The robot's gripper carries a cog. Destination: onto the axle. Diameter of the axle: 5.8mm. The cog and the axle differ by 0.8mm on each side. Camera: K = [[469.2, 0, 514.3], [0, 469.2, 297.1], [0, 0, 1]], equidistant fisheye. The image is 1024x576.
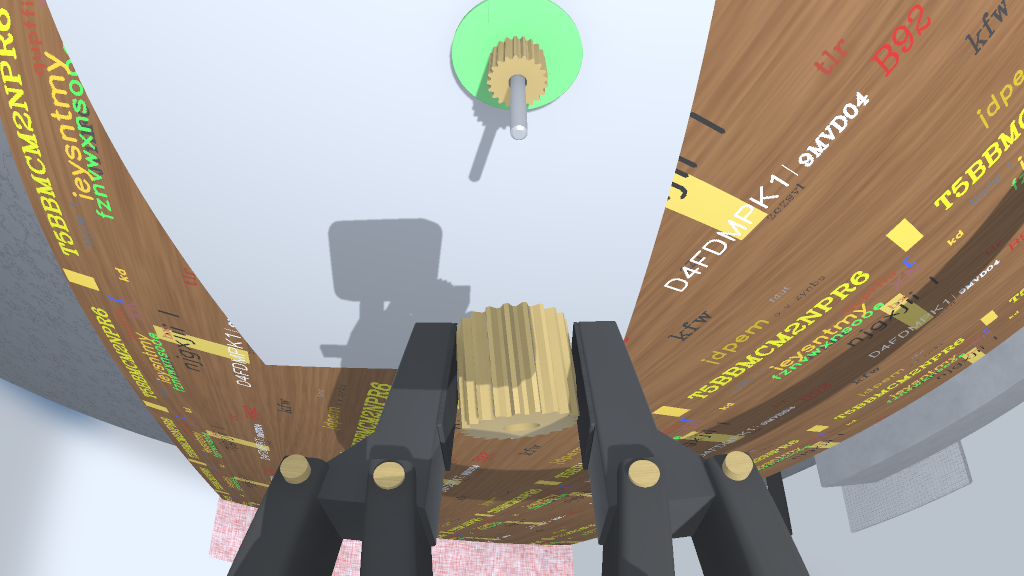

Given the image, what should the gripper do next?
Tilt the cog's rear end 5° to the left and 10° nearer to the camera, pivoting on its leading end. Shift the cog 3 mm to the right and 1 mm further from the camera. Then push it straight on.

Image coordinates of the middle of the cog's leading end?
[510, 328]

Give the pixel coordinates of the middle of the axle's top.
[518, 134]

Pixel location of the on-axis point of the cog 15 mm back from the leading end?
[518, 395]

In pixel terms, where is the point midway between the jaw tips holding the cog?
[515, 346]

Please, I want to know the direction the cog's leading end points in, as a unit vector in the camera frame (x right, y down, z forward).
[-0.10, -0.88, 0.46]

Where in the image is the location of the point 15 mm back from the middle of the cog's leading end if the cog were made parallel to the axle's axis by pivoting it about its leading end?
[510, 391]

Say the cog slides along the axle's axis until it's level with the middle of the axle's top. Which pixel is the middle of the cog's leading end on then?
[510, 131]

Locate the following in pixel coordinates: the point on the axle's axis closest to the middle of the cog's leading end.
[523, 331]
